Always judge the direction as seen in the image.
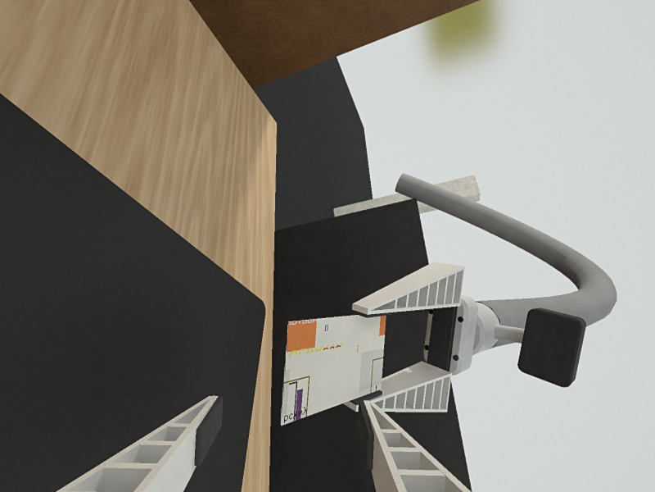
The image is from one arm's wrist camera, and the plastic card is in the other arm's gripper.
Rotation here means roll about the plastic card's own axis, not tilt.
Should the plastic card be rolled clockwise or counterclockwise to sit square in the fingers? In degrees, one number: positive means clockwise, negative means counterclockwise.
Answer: 4
